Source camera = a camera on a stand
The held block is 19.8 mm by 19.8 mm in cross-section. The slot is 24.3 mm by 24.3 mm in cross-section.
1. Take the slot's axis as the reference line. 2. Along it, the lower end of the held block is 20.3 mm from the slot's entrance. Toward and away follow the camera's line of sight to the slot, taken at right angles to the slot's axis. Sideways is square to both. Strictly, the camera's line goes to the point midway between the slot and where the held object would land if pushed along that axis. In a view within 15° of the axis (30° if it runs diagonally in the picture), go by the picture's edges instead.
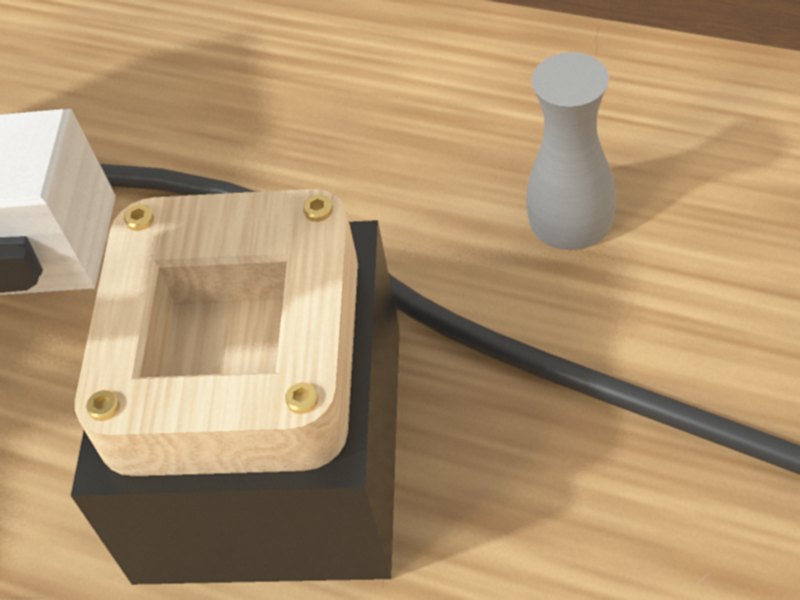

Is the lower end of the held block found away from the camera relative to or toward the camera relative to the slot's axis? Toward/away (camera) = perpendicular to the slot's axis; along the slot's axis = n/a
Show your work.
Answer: Bottom at (51, 248), slot at (213, 314)
Gap along the axis ≈ 20.3 mm
Pushed straight in, it lands at (88, 317)
Its miss has a component of 49.0 px away from the camera
Scale that way ≈ 4.28 px/mm
Offset = 49.0 / 4.28 = 11.4 mm
So: Away
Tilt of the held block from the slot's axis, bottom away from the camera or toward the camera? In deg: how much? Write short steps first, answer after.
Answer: Bottom at (51, 248)
20 mm back along its center line: (3, 168)
If it were straight, that would be at (8, 168)
The difference has a component of 2.1 px away from the camera
At about 4.39 px/mm, that's 2.1 / 4.39 = 0.5 mm
Its top leans asin(0.5 / 20) = 1° that way, so its bottom points toward the camera
So: Toward, 1°
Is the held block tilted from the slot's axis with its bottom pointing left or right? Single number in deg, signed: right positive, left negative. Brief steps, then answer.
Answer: Bottom at (51, 248)
20 mm back along its center line: (3, 168)
If it were straight, that would be at (8, 168)
The difference has a component of 4.7 px left
At about 6.56 px/mm, that's 4.7 / 6.56 = 0.7 mm
Its top leans asin(0.7 / 20) = 2° that way, so its bottom points right
So: 2
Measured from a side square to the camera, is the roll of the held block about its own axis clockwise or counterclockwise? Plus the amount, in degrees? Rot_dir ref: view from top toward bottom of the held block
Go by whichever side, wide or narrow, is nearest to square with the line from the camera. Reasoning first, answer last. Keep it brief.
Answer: Across its bottom, its midline runs from (1, 251) to (102, 244)
Square to the camera, that would run from (3, 274) to (98, 221)
So it's rolled about 34° clockwise
So: Clockwise, 34°
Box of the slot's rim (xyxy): [137, 257, 285, 374]
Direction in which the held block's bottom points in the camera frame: [0.15, 0.59, 0.79]
